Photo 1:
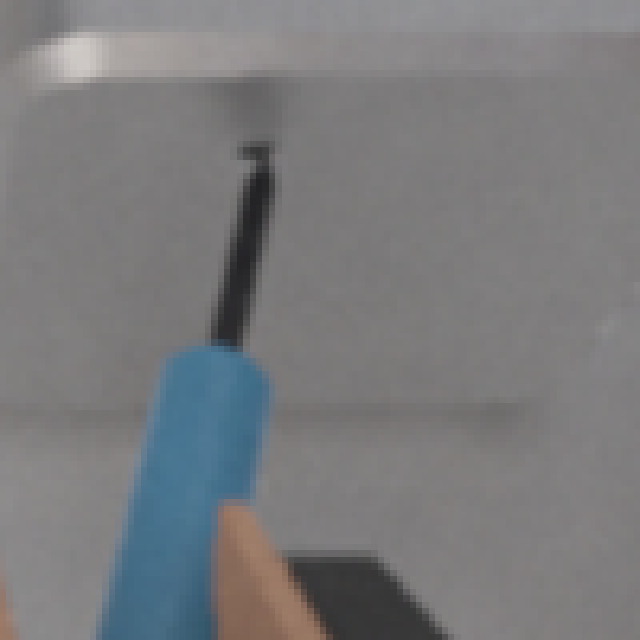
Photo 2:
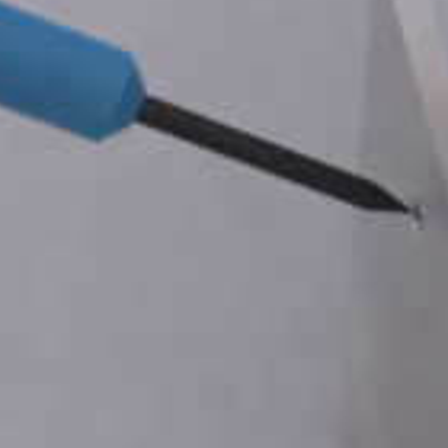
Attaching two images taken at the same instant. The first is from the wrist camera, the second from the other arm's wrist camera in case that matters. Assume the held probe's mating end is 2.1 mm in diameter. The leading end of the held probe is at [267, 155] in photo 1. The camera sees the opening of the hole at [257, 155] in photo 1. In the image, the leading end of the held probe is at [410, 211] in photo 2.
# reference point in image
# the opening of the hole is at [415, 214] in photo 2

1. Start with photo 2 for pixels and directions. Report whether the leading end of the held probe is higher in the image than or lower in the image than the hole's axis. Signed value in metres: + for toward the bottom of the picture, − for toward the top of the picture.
0.000
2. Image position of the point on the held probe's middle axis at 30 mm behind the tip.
[18, 60]
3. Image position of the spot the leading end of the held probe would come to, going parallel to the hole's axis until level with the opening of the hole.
[417, 210]
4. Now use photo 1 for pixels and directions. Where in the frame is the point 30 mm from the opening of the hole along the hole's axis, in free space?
[310, 587]
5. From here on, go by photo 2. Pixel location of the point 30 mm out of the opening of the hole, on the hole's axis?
[0, 268]
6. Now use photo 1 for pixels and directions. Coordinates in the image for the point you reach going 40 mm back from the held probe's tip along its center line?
[168, 606]
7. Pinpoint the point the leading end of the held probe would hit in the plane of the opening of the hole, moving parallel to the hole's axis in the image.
[266, 148]
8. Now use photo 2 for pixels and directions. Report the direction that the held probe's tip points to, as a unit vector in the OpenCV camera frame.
[0.92, 0.34, 0.19]
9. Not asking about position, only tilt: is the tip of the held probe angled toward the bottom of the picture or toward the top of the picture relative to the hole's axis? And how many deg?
Down, 27°
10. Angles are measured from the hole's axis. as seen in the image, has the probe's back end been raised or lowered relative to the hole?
it's been raised.
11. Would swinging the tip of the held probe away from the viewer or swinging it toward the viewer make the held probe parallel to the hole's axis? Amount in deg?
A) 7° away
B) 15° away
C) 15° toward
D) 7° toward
D
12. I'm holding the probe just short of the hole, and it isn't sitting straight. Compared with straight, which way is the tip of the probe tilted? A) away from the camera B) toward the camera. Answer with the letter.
A
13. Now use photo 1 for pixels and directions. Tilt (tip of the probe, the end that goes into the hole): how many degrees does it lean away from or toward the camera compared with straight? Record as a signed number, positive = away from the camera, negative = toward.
26°
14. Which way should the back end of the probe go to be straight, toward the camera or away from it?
Away from the camera, by 26°.
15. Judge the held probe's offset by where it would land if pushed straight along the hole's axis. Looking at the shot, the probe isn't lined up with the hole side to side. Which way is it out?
Right
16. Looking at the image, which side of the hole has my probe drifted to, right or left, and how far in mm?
Right, 1 mm
